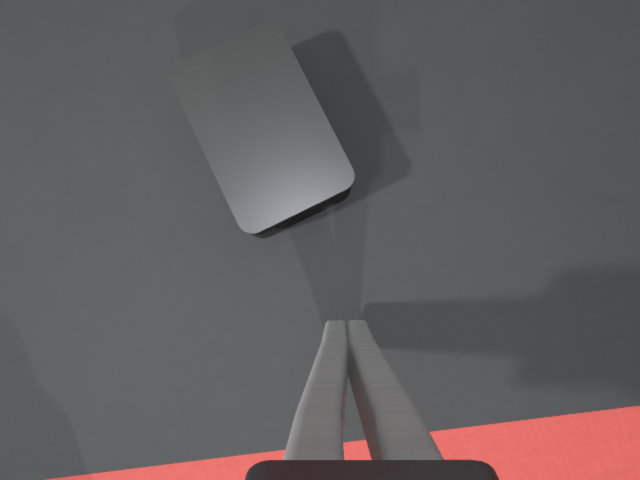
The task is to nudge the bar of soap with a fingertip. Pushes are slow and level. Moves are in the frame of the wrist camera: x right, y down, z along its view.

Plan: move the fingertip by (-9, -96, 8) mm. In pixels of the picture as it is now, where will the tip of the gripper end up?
(326, 146)

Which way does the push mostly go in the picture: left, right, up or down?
up

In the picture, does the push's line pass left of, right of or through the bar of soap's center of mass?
Right of it

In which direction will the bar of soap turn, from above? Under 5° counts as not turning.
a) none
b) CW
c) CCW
c
